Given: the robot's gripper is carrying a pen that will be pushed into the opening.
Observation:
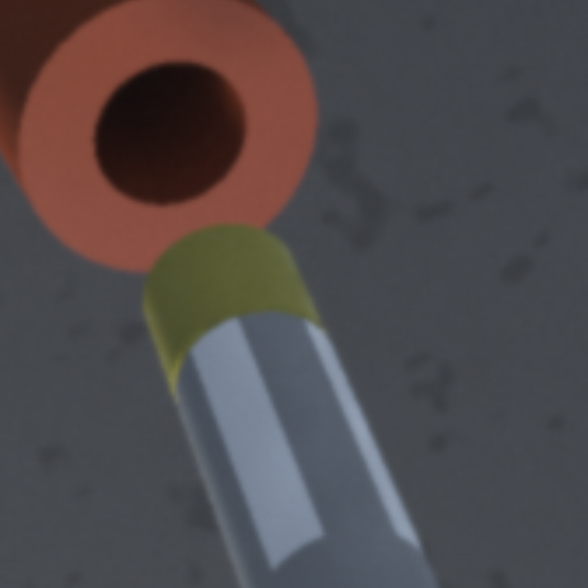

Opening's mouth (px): [171, 134]
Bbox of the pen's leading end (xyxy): [154, 228, 279, 333]
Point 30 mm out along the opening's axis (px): [300, 306]
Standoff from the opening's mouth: 15 mm
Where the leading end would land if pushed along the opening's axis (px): [157, 196]
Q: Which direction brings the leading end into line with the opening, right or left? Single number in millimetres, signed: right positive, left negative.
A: 1
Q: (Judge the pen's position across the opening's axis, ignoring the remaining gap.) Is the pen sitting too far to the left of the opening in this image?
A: Yes
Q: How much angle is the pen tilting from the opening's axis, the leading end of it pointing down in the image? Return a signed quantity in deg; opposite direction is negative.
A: -7
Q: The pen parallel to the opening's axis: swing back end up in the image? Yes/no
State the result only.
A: Yes
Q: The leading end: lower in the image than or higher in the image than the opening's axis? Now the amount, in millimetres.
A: 5 mm lower
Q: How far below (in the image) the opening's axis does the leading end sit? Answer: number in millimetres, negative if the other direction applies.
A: 5
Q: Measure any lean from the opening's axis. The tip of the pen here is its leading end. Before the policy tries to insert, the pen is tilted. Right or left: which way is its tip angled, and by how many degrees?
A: Right, 5 degrees
